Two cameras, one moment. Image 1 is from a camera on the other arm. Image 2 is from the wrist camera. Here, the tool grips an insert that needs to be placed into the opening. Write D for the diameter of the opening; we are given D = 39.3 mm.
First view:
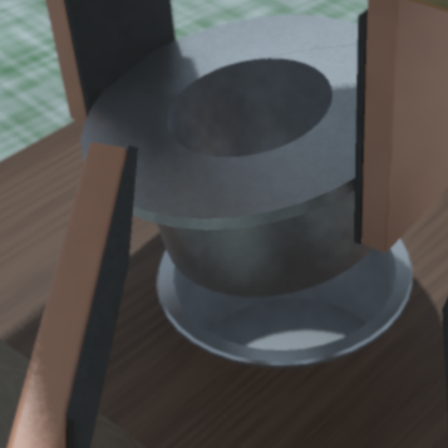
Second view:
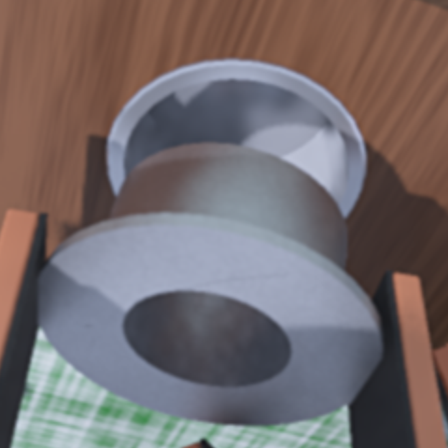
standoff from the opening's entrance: 13 mm
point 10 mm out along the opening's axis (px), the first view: (283,225)
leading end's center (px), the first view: (277,213)
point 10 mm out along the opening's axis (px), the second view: (235,214)
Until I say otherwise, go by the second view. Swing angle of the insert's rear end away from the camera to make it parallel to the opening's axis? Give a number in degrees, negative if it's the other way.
-5
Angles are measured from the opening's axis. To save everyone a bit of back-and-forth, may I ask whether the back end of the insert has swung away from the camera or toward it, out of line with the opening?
Away
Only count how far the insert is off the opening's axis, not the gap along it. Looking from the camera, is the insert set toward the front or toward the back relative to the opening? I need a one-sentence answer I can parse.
It is set toward the back.
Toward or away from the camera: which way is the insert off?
Away from the camera
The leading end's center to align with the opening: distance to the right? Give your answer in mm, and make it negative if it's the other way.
1
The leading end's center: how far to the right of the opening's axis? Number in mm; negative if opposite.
-1
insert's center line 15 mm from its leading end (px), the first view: (259,142)
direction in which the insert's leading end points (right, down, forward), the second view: [0.13, -0.80, 0.58]
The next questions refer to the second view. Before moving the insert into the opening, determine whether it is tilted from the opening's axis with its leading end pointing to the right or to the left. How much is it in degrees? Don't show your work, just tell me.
7° right
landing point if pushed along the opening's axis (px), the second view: (233,179)
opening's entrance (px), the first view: (285,268)
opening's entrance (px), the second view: (236,175)
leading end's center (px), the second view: (230,230)
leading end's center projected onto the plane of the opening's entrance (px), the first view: (280,270)
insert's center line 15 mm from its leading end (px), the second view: (215,303)
